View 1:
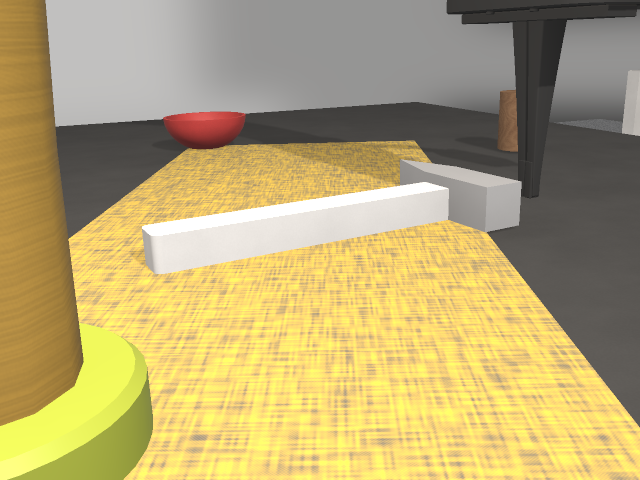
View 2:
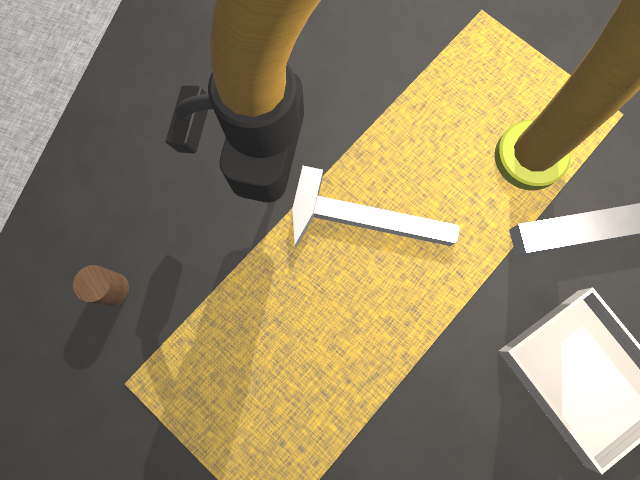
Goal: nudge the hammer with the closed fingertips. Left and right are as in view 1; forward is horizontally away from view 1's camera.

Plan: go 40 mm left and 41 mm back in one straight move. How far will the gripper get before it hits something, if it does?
About 26 mm
